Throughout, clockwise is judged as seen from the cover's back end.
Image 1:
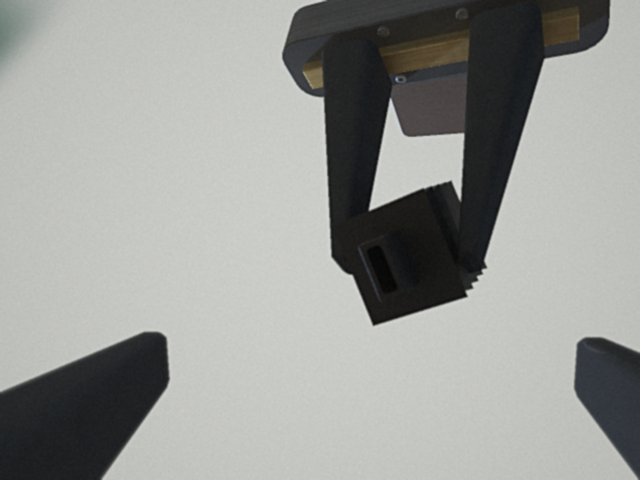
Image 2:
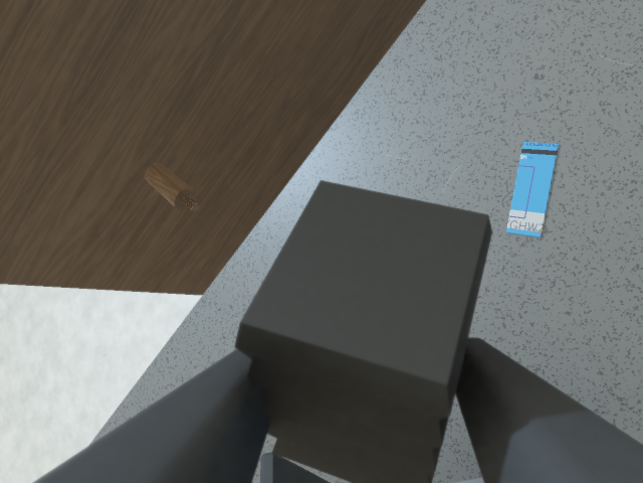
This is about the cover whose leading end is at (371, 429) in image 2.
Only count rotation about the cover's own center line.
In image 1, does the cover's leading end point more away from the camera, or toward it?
toward

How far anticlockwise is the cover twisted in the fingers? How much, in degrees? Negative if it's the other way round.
-17.9
